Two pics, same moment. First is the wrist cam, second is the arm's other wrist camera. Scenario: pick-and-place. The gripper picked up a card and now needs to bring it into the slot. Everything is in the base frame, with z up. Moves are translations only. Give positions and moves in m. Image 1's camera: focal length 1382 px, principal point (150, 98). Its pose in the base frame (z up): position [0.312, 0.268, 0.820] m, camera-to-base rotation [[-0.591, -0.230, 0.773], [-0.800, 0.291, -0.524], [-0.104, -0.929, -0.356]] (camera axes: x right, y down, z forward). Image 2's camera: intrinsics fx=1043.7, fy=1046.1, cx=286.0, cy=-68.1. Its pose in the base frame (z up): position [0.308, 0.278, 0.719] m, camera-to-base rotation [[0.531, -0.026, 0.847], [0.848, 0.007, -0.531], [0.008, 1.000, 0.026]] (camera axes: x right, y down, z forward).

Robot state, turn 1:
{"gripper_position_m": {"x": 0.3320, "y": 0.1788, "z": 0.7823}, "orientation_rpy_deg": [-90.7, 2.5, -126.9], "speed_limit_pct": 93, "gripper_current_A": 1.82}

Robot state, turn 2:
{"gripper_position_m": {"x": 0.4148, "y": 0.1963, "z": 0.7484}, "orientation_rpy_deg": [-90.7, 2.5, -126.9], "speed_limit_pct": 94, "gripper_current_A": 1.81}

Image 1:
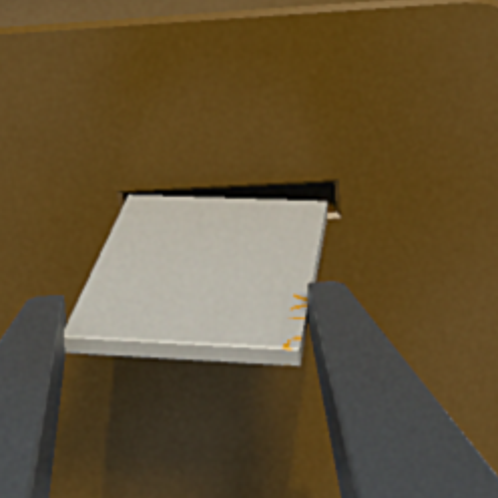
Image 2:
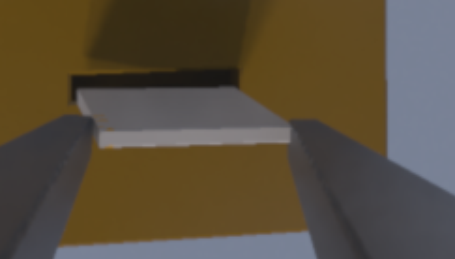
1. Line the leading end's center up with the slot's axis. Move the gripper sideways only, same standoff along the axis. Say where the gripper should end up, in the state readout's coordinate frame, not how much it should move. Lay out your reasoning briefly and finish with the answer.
Now at {"x": 0.4148, "y": 0.1963, "z": 0.7484}
Move by {"x": 0.0000, "y": 0.0000, "z": -0.0011}
x: 0.4148 + 0.0000 = 0.4148
y: 0.1963 + 0.0000 = 0.1963
z: 0.7484 - 0.0011 = 0.7473
=> {"x": 0.4148, "y": 0.1963, "z": 0.7473}
